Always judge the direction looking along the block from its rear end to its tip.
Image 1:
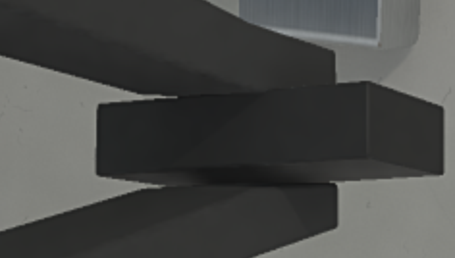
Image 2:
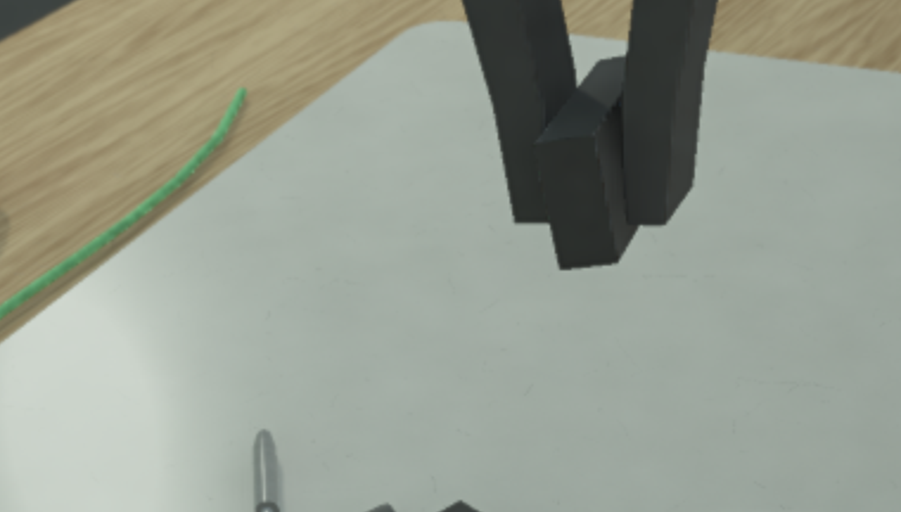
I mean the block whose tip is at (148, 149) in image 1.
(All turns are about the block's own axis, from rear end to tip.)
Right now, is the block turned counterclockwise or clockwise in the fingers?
Clockwise
